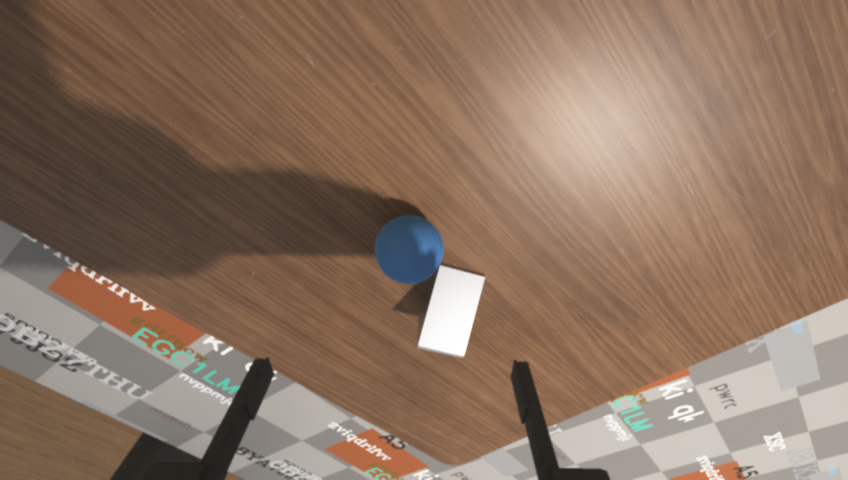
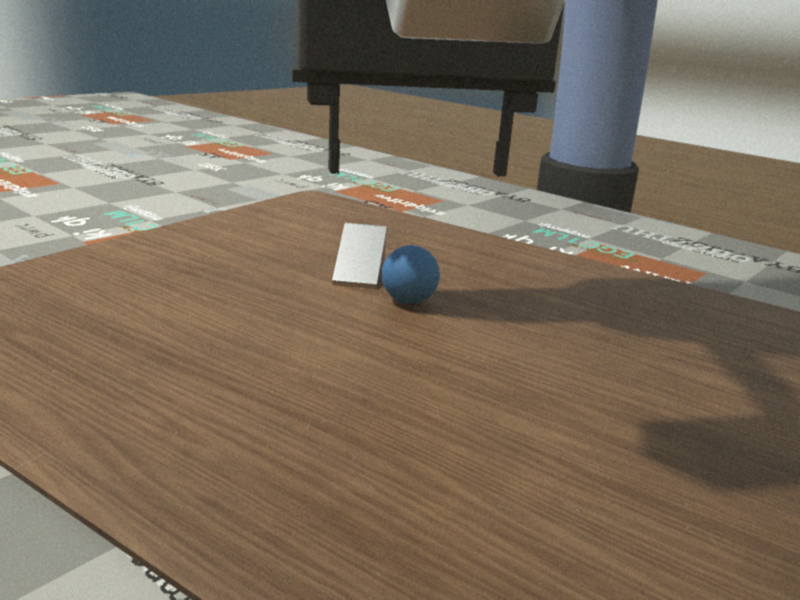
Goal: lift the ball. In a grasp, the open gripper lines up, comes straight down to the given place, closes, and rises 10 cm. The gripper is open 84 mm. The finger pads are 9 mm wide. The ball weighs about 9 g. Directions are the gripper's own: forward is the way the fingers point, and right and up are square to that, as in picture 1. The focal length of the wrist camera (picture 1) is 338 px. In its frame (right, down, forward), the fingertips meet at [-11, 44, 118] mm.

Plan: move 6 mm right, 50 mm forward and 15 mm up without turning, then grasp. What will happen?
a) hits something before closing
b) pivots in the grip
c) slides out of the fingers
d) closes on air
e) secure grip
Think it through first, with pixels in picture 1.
Open fingertips: [320, 251] and [506, 252]
Their height above the table: 15 mm
Way in: clear.
The fingers overlap it by 15 mm from their tips.
Width at the pads: 30 mm
Once gripped, the pads press on it head-on.
Weight: about 9 g
Center of mass: [409, 249], 1 mm horizontally from the middle of where it's gripped
The pads can hold that.
Answer: e
